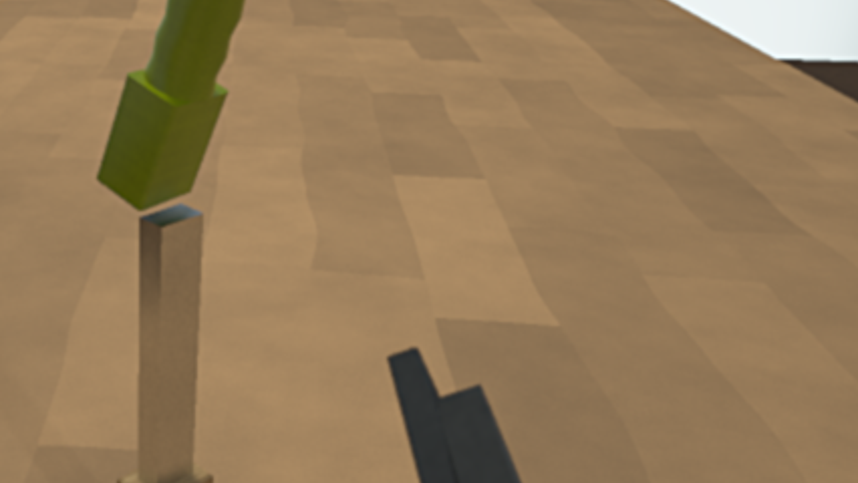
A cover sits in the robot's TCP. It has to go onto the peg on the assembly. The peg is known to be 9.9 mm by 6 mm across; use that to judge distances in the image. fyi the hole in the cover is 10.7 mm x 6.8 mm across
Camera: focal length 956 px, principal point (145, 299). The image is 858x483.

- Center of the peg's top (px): (171, 215)
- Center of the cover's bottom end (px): (144, 186)
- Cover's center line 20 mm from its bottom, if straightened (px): (145, 74)
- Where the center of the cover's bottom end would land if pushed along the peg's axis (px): (143, 206)
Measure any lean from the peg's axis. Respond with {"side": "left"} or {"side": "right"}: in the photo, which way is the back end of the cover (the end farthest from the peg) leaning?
{"side": "right"}
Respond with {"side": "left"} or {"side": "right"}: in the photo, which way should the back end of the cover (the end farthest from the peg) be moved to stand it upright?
{"side": "left"}
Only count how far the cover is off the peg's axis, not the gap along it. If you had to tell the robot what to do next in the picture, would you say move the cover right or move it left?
I'd say move it right.
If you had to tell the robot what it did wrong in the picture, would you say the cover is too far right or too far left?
I'd say it's too far left.
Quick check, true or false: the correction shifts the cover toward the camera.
True
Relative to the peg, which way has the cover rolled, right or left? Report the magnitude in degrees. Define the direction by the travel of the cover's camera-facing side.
9.4° right
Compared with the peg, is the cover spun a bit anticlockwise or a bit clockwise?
anticlockwise
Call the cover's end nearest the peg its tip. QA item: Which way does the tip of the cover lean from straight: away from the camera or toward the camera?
The tip leans 9.2° away from the camera.
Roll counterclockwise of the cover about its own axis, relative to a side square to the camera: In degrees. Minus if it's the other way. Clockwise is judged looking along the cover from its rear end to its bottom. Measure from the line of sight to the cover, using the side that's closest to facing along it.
-31.9
